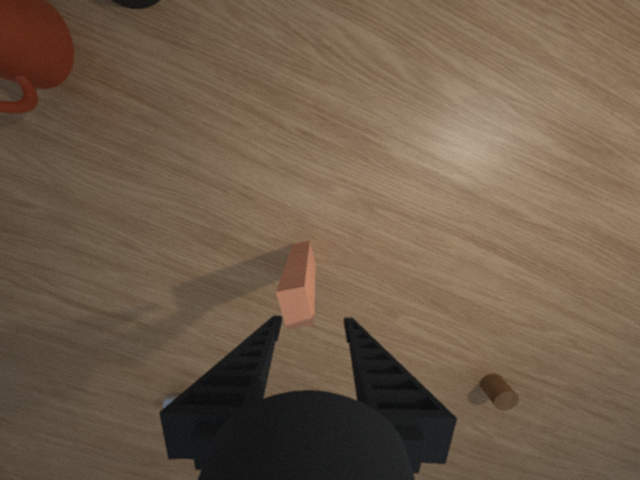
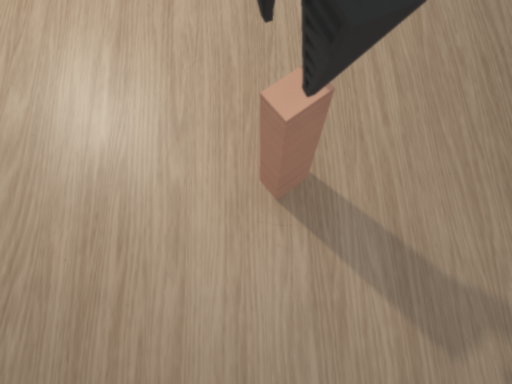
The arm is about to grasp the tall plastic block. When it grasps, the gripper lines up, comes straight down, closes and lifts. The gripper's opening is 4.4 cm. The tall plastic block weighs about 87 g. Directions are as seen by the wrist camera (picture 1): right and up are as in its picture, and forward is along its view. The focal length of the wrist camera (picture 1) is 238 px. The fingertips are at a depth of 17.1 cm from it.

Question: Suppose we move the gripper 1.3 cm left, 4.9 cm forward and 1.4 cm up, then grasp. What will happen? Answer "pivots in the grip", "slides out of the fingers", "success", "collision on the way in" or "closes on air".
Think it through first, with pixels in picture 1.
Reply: Open fingertips: (276, 286) and (324, 287)
Their height above the table: 9.1 cm
Way in: clear.
The fingers overlap it by 3.6 cm from their tips.
Width at the pads: 2.3 cm
Once gripped, the pads press on it about 10° from head-on.
Weight: about 87 g
Center of mass: (300, 274), 0.0 cm horizontally from the middle of where it's gripped
The pads can hold that.
Answer: success
